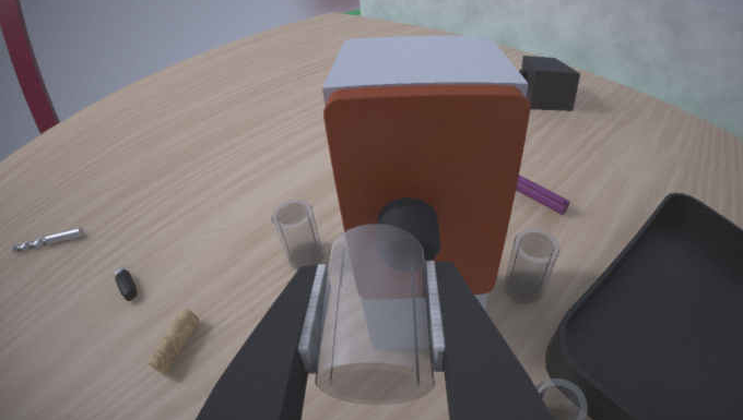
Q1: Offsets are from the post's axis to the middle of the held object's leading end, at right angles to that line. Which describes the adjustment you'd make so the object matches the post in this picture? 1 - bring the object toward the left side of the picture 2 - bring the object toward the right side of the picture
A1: 2
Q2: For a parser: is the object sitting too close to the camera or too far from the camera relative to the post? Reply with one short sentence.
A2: It is too close to the camera.
